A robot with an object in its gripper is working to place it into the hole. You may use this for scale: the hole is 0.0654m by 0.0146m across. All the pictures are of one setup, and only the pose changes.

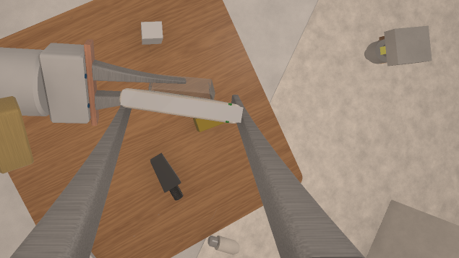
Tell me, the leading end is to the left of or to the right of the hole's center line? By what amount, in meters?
Right, 0.0003 m
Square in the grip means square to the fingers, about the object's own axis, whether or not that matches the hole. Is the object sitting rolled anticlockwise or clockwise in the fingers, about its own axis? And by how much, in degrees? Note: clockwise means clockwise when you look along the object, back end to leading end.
Clockwise, 10 degrees
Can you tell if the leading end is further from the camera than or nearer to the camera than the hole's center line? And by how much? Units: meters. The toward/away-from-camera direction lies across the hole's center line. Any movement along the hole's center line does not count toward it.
Nearer, 0.0030 m
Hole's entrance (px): [181, 97]
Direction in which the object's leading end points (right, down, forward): [0.03, -0.04, 1.00]

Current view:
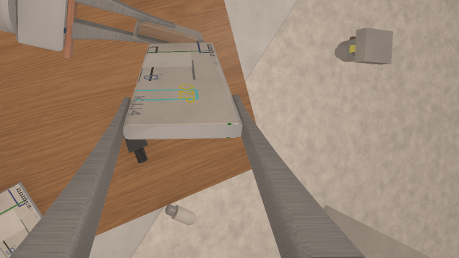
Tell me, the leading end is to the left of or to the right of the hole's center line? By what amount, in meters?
Right, 0.0104 m
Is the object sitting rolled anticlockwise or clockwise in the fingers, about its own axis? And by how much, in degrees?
0 degrees
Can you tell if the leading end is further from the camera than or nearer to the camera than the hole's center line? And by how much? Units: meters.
Further, 0.0047 m
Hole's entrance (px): [168, 40]
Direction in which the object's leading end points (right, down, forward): [0.01, -0.52, 0.86]

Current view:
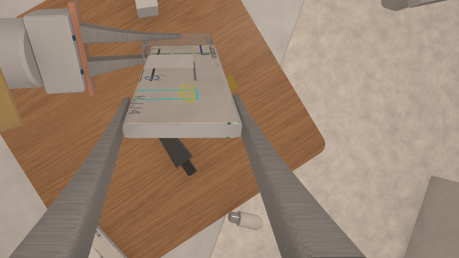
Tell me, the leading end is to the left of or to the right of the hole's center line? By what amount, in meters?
Right, 0.0049 m
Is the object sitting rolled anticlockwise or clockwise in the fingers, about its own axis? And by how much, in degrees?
0 degrees
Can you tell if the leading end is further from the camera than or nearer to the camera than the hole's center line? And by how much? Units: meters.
Nearer, 0.0029 m
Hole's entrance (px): [177, 52]
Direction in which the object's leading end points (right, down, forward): [0.03, -0.50, 0.87]

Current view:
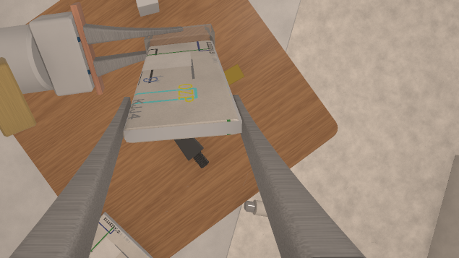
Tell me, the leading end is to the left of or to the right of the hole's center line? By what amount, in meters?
Right, 0.0002 m
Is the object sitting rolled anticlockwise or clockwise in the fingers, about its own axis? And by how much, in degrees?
Anticlockwise, 5 degrees
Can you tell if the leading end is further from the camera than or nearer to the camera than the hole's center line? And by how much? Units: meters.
0.0000 m
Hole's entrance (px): [179, 44]
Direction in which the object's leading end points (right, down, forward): [0.01, -0.52, 0.86]
